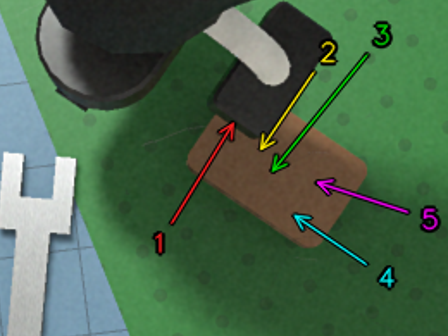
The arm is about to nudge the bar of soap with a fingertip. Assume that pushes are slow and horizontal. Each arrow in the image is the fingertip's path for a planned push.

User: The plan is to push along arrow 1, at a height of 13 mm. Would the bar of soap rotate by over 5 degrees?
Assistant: Yes.
